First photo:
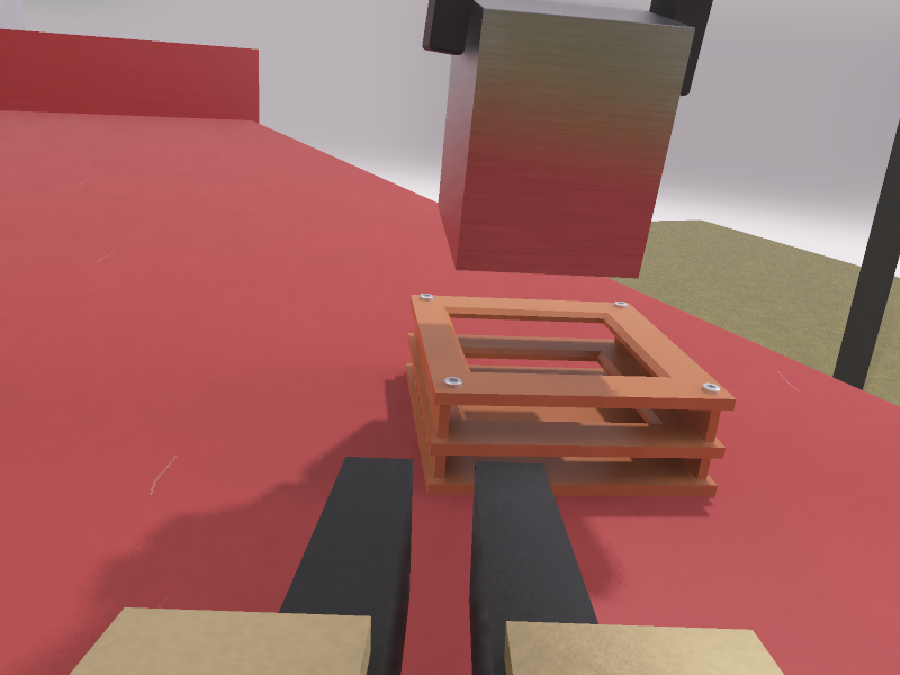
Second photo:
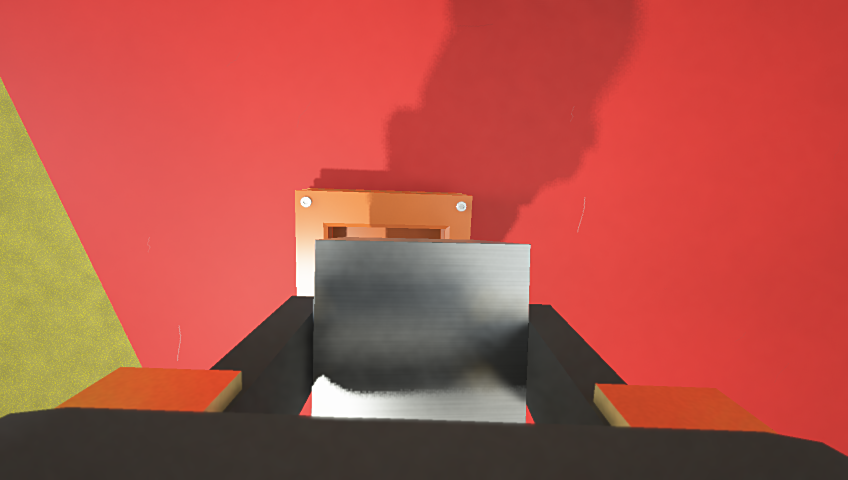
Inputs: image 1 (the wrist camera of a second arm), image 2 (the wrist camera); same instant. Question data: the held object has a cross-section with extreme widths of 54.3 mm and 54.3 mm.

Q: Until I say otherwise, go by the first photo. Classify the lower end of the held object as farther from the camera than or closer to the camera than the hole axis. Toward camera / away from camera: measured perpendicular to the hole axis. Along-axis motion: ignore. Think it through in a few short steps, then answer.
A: The first photo: leading end at (530, 239), hole at (546, 338)
The second photo: leading end at (409, 301), hole at (386, 285)
Let g be the gap along the axis, d the offset away from the first photo's camera, and s the offset to the right in the first photo
s ≈ -9.1 mm
In the first photo it looks 30.6 mm out along the axis: 0.95 g + 0.32 d + 0.01 s = 30.6
In the second photo it looks 6.6 mm out along the axis: 0.28 g + 0.93 d - 0.23 s = 6.6
Solving: g = 34.1 mm, d = -5.4 mm
Answer: closer
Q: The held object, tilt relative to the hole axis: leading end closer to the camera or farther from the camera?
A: farther
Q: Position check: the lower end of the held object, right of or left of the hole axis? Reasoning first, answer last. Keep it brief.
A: Leading end at (530, 239), hole at (546, 338)
Gap along the axis ≈ 34.3 mm
Pushed straight in, it lands at (518, 340)
Its miss has a component of 27.1 px left
Scale that way ≈ 2.99 px/mm
Offset = 27.1 / 2.99 = 9.1 mm
Answer: left
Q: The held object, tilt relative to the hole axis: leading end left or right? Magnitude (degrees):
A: left, 2°
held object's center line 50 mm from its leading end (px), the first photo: (554, 77)
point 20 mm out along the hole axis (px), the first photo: (553, 281)
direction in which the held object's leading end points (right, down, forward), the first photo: [-0.09, 0.88, 0.47]
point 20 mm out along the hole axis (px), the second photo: (385, 297)
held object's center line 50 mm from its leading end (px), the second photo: (417, 330)
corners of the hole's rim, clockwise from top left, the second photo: (327, 226), (445, 229), (440, 339), (328, 339)
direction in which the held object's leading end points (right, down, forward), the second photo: [-0.09, -0.02, 1.00]
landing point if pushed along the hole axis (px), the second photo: (406, 279)
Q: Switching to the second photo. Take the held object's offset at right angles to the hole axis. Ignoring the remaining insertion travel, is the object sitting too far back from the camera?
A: No.
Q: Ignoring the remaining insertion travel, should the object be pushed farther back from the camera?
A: Yes.
